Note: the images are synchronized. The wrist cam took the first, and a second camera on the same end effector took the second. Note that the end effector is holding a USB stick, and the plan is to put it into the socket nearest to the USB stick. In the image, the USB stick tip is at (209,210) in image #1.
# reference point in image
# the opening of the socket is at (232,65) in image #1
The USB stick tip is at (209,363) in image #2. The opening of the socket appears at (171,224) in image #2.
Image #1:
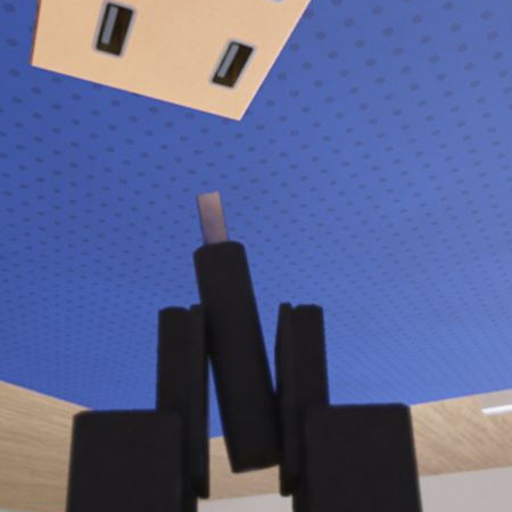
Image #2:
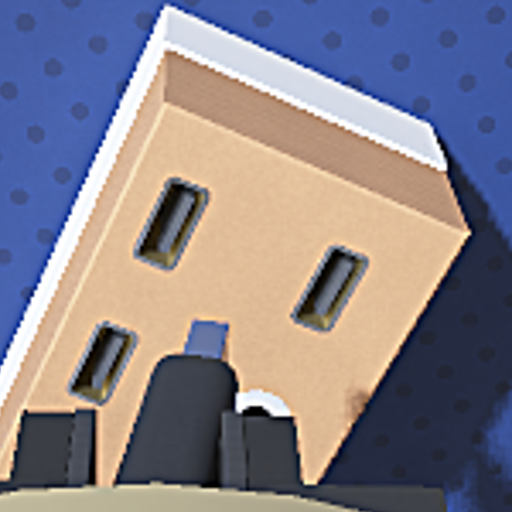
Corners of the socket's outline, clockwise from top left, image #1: (231,40), (254,47), (232,88), (210,82)
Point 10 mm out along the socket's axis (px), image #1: (232,102)
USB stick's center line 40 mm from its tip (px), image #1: (246,405)
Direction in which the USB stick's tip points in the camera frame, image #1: [-0.19, -0.91, 0.36]
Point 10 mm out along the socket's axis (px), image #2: (170,256)
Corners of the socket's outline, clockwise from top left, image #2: (172,180), (206,194), (169,267), (136,254)
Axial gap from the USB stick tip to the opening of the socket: 37 mm
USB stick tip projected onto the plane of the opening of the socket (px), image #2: (205,228)
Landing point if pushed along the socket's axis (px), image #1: (209,63)
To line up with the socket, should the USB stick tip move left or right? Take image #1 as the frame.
Right
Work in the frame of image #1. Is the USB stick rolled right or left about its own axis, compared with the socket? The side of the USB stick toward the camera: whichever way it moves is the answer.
Left
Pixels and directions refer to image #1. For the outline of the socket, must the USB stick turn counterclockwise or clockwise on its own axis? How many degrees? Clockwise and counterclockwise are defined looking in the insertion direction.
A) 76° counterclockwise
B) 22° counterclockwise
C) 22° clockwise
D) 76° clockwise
C
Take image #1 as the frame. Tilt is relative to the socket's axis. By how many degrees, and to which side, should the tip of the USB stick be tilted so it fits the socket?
9° to the right
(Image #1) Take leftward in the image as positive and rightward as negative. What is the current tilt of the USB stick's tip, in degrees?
9°
